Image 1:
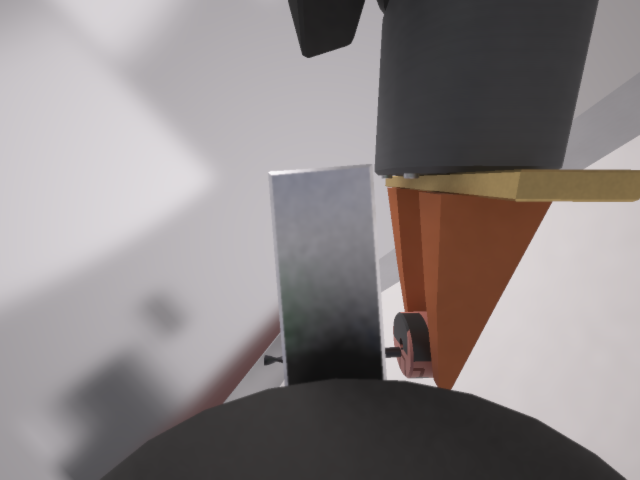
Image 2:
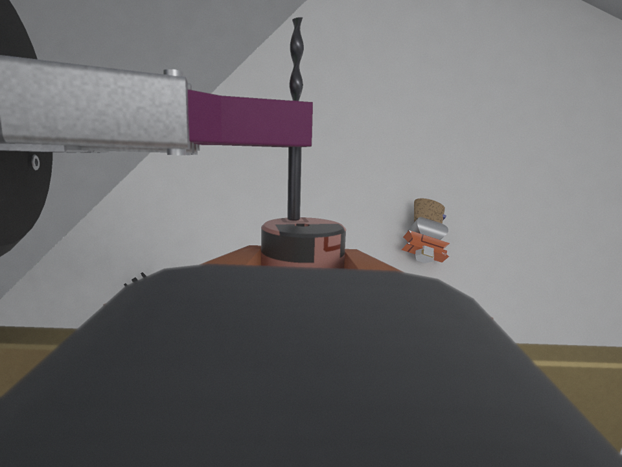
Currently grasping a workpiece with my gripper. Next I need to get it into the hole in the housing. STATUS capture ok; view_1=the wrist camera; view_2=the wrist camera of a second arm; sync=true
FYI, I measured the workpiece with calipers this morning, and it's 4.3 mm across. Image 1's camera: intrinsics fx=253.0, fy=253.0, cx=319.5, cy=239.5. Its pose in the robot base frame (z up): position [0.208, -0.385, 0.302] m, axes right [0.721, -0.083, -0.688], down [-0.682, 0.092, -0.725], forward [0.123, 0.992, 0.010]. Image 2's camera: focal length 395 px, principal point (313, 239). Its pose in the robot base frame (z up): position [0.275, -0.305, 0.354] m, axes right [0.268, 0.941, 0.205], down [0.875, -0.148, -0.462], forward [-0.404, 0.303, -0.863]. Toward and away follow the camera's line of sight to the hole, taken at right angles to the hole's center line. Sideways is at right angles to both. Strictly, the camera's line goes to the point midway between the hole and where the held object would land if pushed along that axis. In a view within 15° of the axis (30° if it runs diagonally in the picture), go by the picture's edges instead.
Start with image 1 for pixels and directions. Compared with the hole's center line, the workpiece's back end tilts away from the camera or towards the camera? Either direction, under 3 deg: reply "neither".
neither
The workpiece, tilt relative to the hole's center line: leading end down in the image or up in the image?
Up
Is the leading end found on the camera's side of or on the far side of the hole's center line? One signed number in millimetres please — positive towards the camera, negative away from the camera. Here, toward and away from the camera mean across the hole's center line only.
1.2
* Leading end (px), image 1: (400, 351)
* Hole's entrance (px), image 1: (401, 344)
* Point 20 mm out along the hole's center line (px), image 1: (357, 345)
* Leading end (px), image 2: (293, 219)
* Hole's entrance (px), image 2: (302, 224)
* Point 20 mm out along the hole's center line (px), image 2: (303, 163)
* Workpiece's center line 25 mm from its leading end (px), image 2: (295, 143)
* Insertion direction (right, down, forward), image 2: [-0.04, 0.97, 0.24]
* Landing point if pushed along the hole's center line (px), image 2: (293, 223)
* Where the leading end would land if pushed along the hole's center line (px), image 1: (403, 351)
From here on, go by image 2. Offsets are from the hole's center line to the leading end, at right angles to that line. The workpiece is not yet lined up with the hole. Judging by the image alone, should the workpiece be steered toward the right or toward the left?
Toward the right
